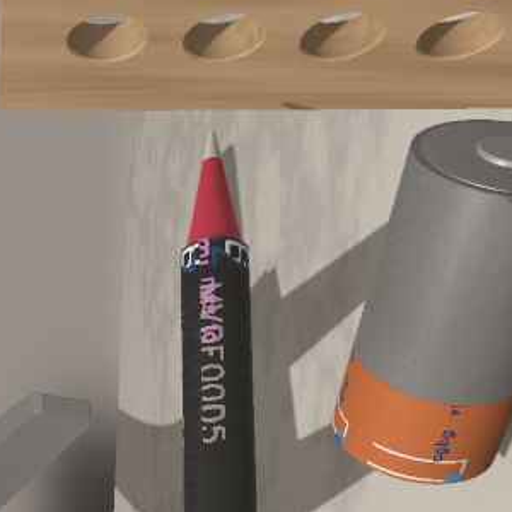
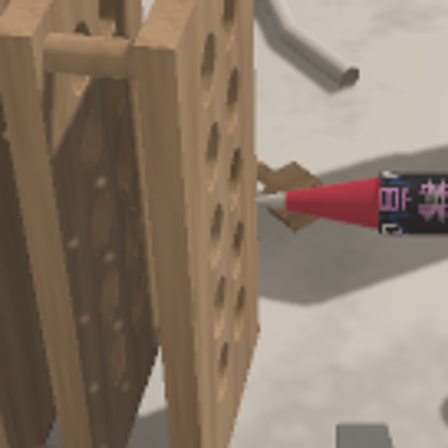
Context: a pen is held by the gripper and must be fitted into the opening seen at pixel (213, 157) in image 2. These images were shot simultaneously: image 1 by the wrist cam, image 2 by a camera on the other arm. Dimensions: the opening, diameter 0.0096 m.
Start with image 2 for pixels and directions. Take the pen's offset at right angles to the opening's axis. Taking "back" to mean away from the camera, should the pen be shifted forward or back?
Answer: back

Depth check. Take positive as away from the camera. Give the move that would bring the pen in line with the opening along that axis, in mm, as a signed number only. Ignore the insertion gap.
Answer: +6.9

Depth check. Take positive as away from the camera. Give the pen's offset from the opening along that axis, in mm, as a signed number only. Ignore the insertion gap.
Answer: -6.9

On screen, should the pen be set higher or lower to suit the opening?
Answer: higher

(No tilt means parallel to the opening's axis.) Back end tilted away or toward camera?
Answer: away

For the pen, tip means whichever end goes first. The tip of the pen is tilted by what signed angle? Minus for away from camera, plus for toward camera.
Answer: +2.9°

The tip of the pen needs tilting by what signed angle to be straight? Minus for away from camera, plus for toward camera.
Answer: -2.9°

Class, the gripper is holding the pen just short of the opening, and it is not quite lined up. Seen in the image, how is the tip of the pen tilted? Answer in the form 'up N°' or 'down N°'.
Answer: down 4.4°
